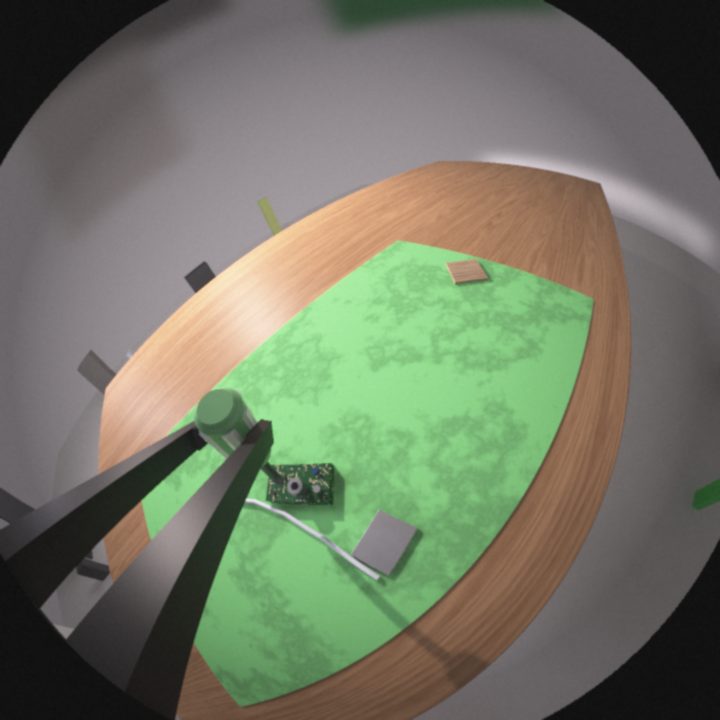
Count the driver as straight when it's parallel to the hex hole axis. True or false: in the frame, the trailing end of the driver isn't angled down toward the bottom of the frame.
True
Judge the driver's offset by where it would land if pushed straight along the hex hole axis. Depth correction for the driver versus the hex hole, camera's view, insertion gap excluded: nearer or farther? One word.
nearer
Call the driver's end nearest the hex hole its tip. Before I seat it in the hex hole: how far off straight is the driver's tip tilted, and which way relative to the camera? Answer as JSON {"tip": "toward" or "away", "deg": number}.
{"tip": "away", "deg": 15}
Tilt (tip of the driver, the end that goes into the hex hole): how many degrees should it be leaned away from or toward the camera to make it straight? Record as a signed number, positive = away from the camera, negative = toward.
-15°
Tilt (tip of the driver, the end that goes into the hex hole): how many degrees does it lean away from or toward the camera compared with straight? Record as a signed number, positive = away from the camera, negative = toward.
15°
